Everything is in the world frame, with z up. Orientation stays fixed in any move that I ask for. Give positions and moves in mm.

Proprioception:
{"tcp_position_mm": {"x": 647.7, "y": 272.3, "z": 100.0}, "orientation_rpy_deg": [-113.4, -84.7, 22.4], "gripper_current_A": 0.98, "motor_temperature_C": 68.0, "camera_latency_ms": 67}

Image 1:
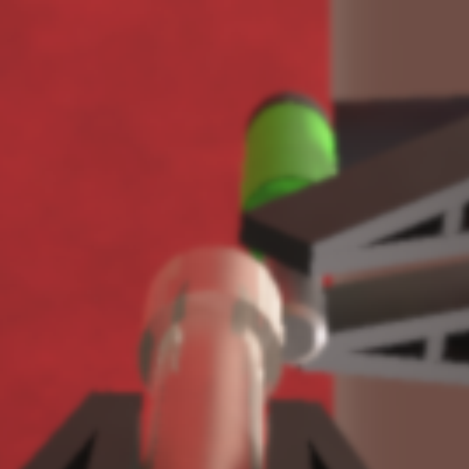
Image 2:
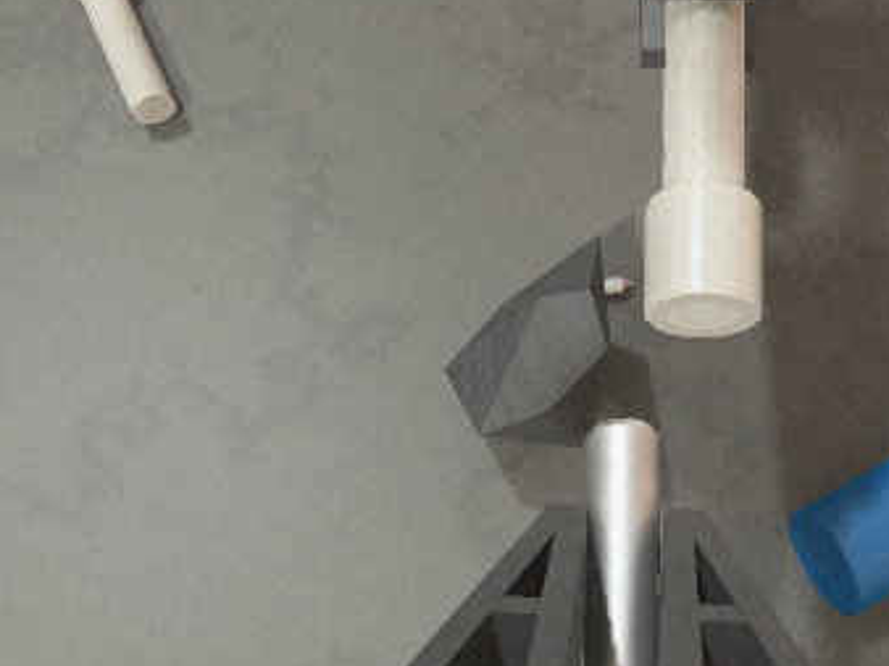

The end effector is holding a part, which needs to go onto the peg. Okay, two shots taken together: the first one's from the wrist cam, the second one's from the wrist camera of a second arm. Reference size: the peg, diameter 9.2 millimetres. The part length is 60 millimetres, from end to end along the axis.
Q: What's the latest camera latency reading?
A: 67 ms
